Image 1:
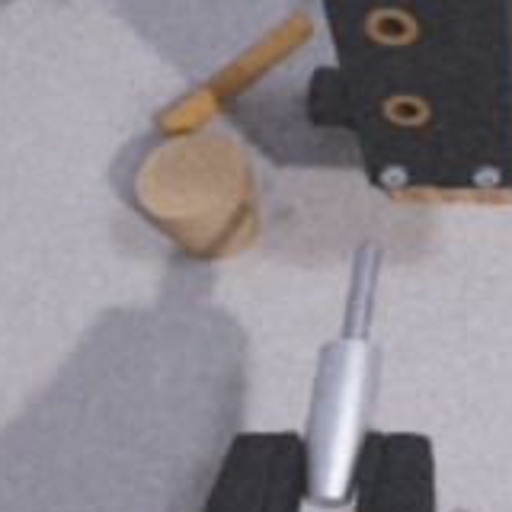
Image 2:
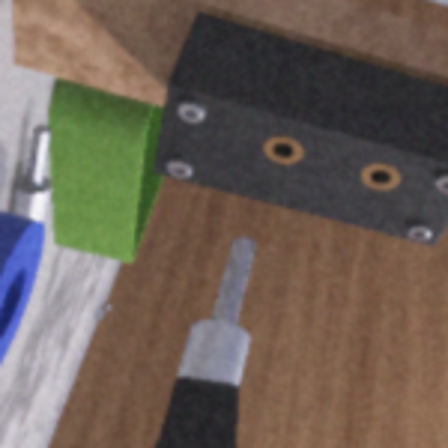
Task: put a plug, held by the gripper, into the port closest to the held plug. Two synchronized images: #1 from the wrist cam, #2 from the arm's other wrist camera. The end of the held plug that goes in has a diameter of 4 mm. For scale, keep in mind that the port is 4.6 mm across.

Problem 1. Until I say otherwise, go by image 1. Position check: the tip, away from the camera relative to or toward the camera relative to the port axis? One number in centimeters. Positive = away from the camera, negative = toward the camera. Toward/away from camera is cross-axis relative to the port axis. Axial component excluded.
0.36

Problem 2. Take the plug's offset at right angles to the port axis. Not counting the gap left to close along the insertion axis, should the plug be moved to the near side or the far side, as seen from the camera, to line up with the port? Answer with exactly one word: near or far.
near

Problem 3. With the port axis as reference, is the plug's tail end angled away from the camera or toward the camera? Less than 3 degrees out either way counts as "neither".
neither

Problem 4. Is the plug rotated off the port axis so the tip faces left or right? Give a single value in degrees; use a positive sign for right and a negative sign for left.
0
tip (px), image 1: (369, 244)
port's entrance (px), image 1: (406, 110)
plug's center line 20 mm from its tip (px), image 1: (350, 365)
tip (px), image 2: (244, 241)
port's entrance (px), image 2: (283, 150)
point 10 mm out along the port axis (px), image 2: (274, 188)
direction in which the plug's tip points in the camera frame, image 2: [0.08, -0.69, 0.72]
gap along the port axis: 2.54 cm
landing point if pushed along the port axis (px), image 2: (272, 135)
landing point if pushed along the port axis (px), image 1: (389, 120)

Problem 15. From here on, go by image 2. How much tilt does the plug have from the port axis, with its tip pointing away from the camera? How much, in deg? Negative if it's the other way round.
0
